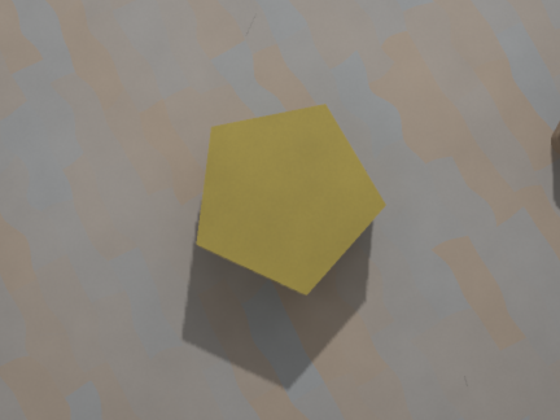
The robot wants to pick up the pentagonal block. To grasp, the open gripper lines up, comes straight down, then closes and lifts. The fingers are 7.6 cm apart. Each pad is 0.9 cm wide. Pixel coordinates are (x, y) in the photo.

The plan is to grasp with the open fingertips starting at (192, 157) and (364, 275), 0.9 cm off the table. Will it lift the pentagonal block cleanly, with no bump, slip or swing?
Yes.
